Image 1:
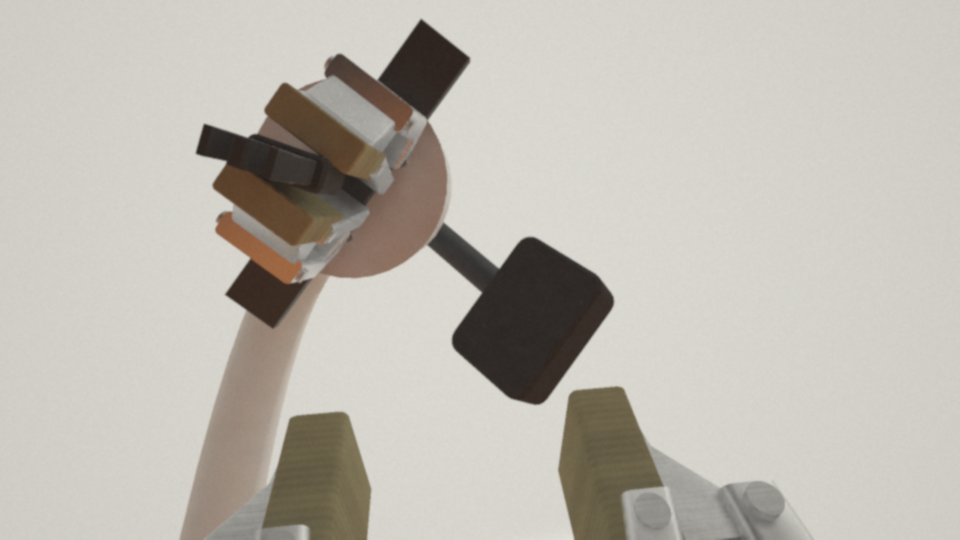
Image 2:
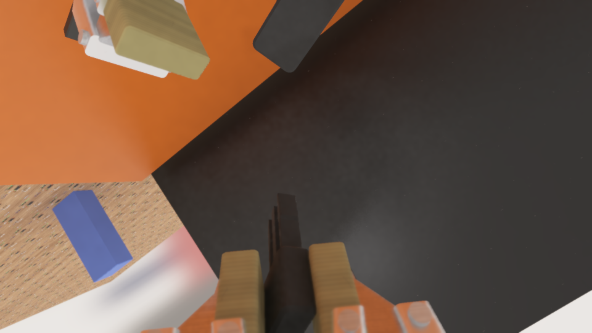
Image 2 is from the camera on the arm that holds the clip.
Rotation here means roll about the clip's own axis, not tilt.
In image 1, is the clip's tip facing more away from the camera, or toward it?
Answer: toward

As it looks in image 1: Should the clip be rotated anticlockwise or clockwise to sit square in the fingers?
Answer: clockwise

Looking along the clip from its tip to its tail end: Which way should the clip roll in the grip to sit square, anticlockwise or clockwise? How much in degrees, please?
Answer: 17.8° clockwise

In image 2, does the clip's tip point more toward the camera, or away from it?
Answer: away
